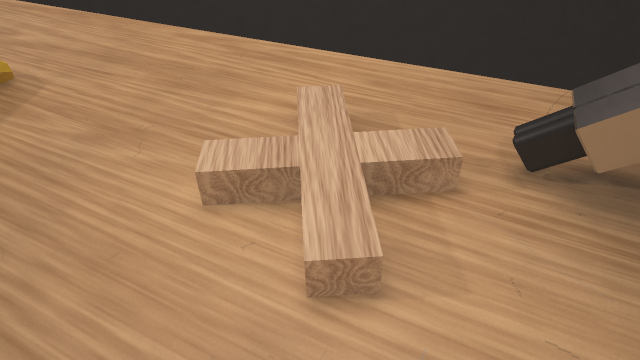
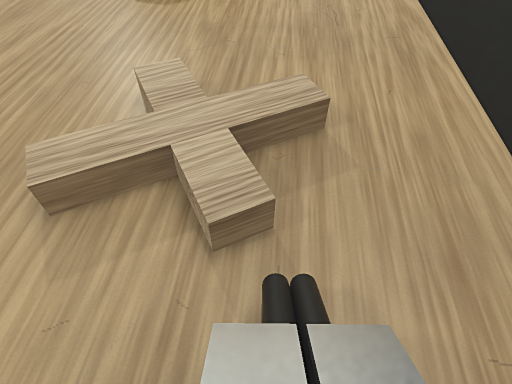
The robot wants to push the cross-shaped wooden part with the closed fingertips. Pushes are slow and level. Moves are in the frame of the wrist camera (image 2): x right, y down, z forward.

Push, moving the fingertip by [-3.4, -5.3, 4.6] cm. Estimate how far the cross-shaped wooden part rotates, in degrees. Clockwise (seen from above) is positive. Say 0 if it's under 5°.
0

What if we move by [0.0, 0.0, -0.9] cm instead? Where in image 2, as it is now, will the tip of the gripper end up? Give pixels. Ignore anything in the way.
[291, 312]

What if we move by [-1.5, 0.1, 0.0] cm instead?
[239, 305]
